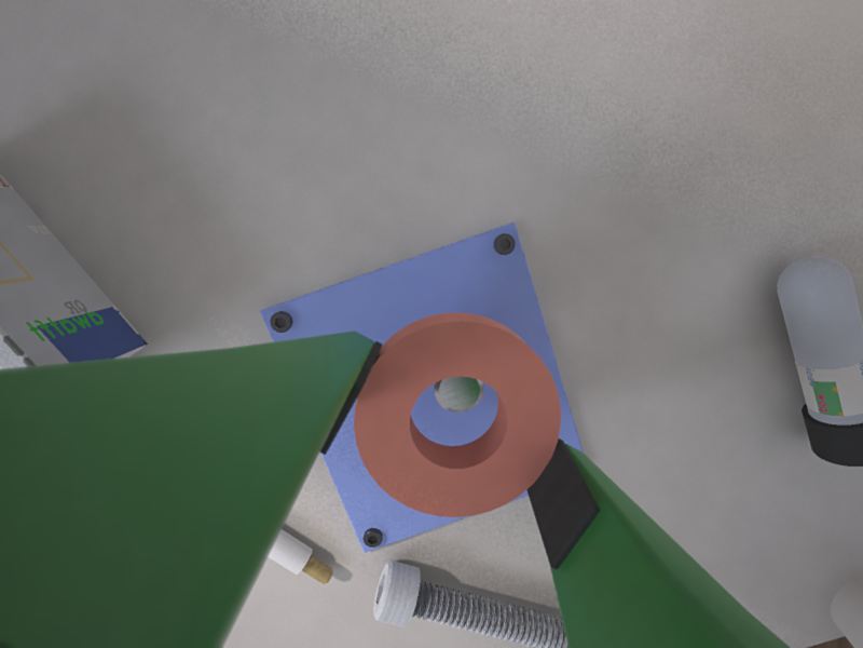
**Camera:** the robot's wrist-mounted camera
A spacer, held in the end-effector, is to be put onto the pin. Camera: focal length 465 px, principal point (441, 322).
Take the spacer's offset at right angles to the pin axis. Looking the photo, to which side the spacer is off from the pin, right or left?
Left

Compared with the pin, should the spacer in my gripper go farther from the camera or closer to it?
It should go closer to the camera.

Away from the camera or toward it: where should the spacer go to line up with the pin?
Toward it

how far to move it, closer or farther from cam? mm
closer, 2.8 mm
